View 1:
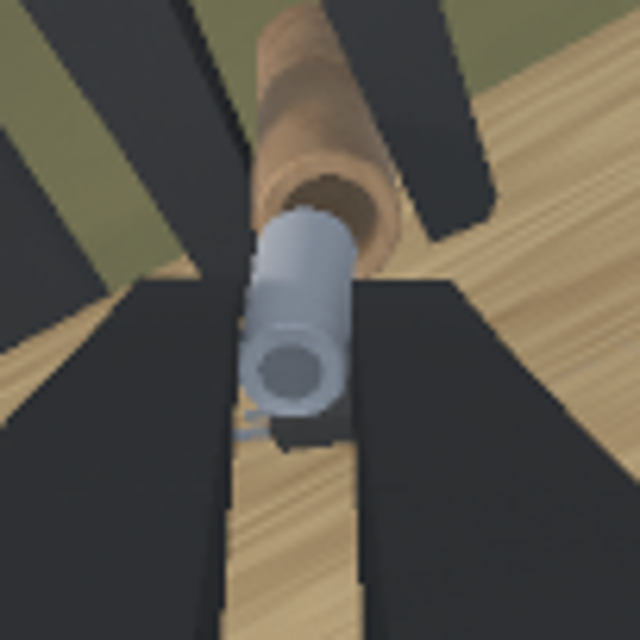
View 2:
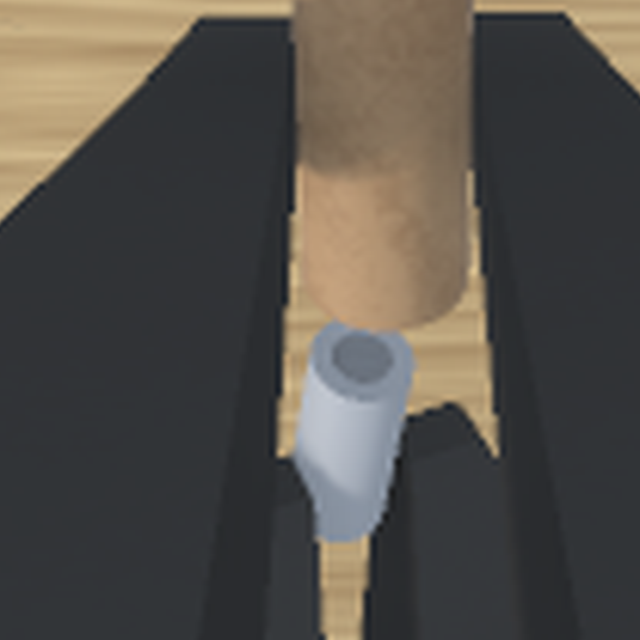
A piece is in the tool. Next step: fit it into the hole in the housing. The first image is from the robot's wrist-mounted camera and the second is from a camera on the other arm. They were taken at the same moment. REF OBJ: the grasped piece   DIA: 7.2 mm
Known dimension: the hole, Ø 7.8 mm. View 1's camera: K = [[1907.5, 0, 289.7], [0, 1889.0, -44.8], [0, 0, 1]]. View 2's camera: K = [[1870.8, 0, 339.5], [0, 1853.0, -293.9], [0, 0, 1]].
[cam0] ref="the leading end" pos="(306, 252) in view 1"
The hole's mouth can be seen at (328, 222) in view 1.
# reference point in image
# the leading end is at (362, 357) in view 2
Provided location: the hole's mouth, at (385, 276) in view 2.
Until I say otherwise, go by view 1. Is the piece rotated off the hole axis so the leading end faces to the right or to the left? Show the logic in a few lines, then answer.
Leading end at (306, 252)
10 mm back along its center line: (297, 325)
If it were straight, that would be at (310, 305)
The difference has a component of 14.6 px to the left
At about 14.77 px/mm, that's 14.6 / 14.77 = 1.0 mm
Its back end leans asin(1.0 / 10) = 6° that way, so its leading end points to the right
Final answer: Right
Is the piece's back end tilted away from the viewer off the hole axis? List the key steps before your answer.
If it were straight, the piece would be seen about 21° from end-on
It's seen about 30° from end-on
Its back end leans 30 - 21 = 9° away from the viewer, so its leading end points toward the viewer
Final answer: Yes
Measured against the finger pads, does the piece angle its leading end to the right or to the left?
Right
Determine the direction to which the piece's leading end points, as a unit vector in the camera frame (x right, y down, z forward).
[0.07, -0.36, 0.93]
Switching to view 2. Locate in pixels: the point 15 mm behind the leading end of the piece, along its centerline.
(336, 494)
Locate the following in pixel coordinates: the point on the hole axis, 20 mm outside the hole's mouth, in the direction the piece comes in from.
(387, 490)
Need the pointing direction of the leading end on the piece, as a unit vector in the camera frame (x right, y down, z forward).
[0.12, -0.85, -0.51]
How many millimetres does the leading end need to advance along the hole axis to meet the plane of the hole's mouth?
6.5 mm
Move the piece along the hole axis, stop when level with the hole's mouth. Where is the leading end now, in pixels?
(361, 285)
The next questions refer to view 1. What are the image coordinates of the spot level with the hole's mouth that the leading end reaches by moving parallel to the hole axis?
(304, 221)
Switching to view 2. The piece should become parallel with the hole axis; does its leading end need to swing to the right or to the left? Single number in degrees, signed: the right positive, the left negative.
-8
